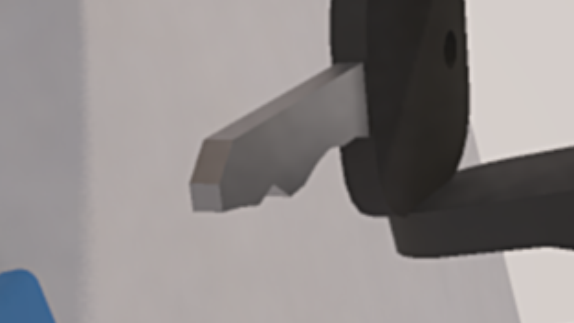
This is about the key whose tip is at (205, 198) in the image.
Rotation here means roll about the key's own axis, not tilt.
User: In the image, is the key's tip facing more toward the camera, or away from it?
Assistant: toward
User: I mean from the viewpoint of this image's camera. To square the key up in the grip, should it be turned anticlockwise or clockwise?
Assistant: anticlockwise
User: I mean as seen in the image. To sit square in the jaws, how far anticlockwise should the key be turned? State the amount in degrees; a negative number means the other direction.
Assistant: 11.4
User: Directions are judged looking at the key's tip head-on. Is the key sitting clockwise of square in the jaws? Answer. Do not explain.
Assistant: yes
